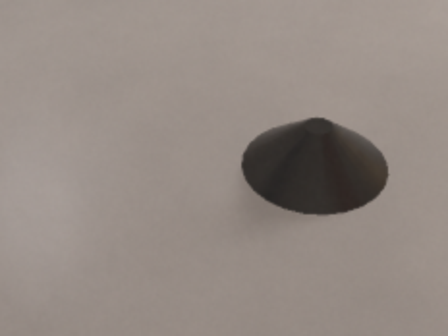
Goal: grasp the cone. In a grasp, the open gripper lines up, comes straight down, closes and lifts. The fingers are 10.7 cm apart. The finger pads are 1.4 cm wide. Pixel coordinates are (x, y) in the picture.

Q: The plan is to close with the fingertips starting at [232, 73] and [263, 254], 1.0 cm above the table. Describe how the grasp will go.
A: The fingers miss it, and close on air.
